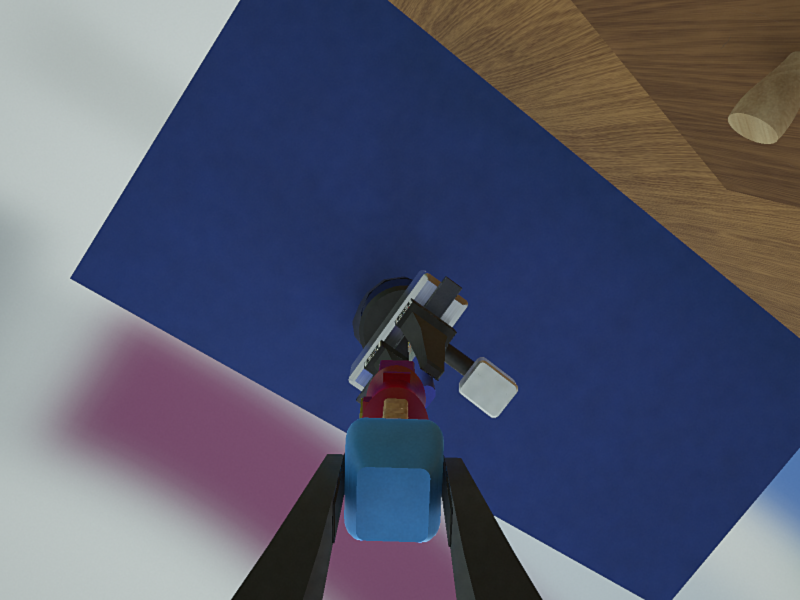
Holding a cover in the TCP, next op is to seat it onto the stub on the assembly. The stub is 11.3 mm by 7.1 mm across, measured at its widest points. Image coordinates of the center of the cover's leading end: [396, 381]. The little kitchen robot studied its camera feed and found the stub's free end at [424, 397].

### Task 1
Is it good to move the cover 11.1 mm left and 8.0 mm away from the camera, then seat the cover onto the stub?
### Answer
No. That move goes the wrong way. Turn the cover 34.1° clockwise, as seen from its back end. Shift the cover 11.1 mm right and 8.0 mm away from the camera. Then guide it straight on.
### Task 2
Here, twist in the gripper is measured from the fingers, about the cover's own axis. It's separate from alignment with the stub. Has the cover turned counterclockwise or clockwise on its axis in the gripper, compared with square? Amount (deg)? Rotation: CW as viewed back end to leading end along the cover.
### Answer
0.0°
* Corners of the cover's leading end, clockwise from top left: [380, 359], [414, 360], [412, 403], [378, 402]
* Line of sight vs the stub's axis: 19.5°
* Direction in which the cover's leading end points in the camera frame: [0.00, -0.17, 0.99]
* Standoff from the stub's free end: 1.7 mm
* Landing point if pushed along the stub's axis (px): [396, 380]
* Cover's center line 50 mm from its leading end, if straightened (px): [395, 429]
